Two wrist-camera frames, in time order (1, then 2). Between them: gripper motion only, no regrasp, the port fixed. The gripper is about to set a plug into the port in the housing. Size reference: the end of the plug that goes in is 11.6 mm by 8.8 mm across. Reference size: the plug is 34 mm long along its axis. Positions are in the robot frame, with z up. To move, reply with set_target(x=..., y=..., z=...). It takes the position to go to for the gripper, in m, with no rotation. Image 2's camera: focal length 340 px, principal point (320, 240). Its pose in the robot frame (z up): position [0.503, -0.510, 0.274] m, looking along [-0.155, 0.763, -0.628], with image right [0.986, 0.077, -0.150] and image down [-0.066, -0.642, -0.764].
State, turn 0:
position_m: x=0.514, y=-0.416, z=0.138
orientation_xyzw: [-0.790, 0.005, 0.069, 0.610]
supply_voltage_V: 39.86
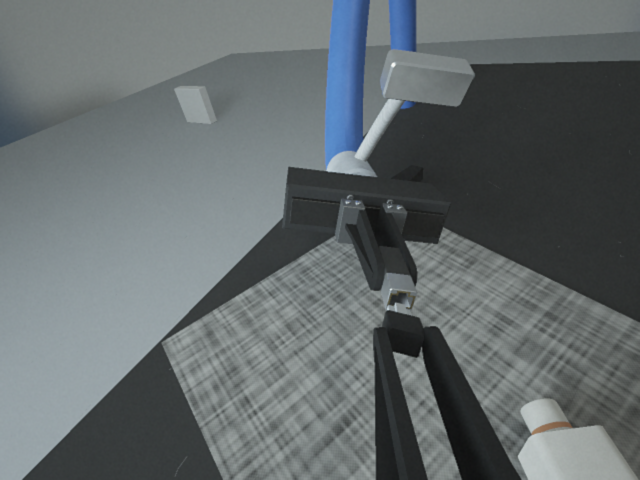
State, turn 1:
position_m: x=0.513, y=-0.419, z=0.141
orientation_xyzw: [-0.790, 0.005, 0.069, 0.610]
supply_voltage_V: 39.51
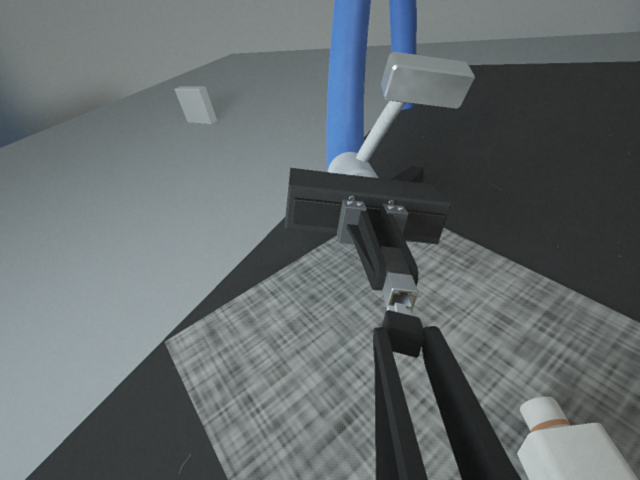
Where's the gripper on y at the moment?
-0.419
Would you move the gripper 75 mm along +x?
set_target(x=0.588, y=-0.419, z=0.141)
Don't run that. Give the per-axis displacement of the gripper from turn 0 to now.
x=-0.001, y=-0.003, z=0.003
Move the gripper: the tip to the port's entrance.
set_target(x=0.517, y=-0.407, z=0.137)
